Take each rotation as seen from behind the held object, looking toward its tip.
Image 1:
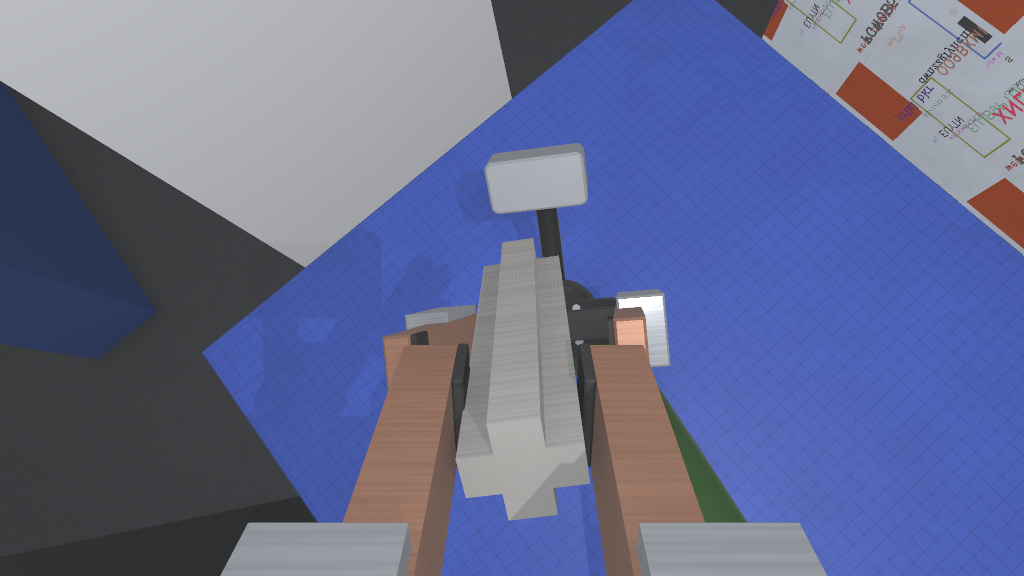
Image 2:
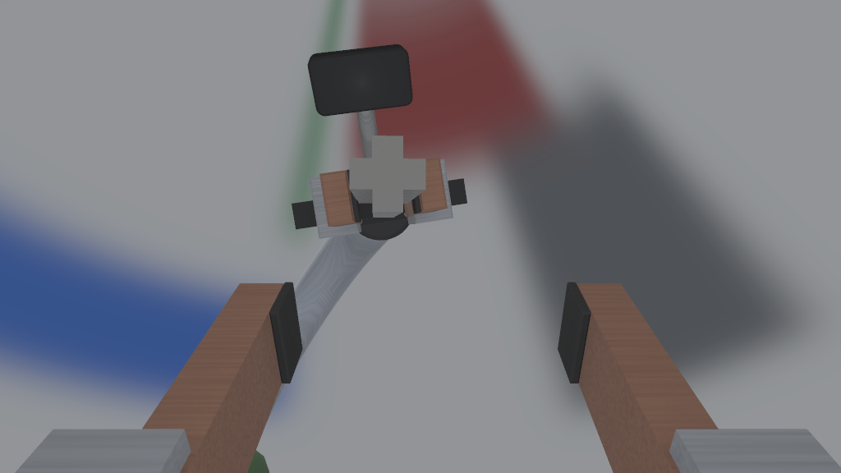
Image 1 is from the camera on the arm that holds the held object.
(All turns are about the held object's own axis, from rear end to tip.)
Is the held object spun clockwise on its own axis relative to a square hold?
no
